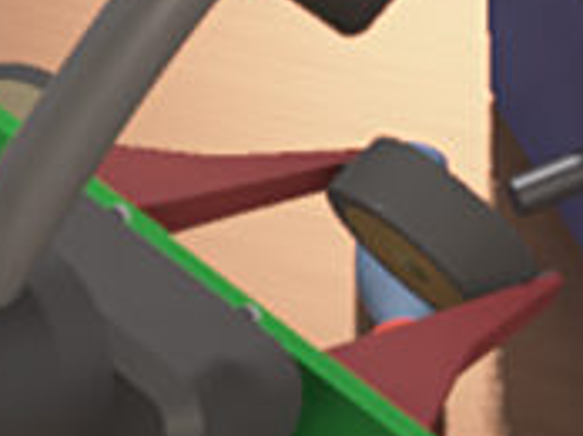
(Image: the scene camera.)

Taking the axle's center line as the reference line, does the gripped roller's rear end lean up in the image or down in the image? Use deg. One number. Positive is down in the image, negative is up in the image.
25
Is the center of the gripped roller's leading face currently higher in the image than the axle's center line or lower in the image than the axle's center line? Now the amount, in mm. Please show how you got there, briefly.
Leading end at (459, 208), axle at (512, 199)
Gap along the axis ≈ 12.6 mm
Pushed straight on, it lands at (512, 186)
Its miss has a component of 11.9 px up in the image
Scale that way ≈ 4.61 px/mm
Offset = 11.9 / 4.61 = 2.6 mm
Final answer: Higher, 2.6 mm
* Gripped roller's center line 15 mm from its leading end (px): (411, 260)
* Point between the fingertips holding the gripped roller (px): (467, 224)
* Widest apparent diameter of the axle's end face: 36 px
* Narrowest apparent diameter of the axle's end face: 8 px
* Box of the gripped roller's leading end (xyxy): [376, 132, 542, 282]
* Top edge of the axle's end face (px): (505, 182)
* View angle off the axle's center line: 77 degrees
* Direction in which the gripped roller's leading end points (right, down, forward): [0.60, -0.70, 0.39]
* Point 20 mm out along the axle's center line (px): (427, 234)
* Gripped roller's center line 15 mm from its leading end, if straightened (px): (393, 234)
